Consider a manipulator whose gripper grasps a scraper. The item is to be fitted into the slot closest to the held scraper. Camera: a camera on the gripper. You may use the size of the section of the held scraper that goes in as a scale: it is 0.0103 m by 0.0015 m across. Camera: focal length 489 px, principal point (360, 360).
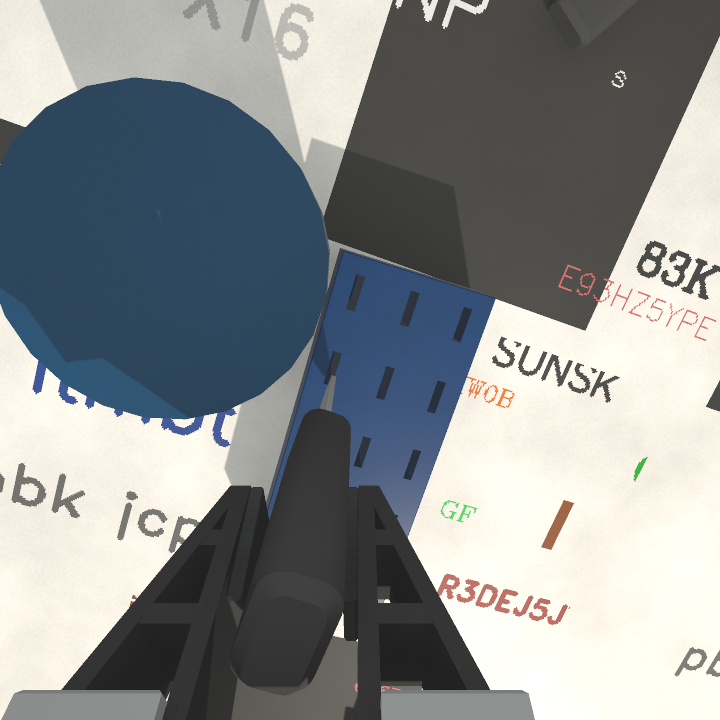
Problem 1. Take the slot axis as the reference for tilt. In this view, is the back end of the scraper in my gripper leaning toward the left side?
Yes

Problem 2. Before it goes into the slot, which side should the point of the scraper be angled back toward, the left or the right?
It should be angled back toward the left.

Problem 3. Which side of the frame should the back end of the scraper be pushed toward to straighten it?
Right

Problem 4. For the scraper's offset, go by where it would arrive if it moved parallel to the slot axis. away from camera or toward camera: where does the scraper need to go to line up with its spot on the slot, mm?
toward camera, 4 mm

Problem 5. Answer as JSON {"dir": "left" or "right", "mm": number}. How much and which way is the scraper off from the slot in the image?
{"dir": "left", "mm": 1}

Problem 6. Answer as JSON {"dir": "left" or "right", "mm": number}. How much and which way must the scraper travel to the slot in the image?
{"dir": "right", "mm": 1}

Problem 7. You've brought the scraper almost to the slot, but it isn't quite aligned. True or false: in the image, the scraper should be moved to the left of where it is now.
False

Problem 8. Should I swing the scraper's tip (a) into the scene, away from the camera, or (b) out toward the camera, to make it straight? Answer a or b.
a

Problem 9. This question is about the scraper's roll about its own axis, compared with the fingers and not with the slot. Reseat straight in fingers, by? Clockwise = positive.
-20°

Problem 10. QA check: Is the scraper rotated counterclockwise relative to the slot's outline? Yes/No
No
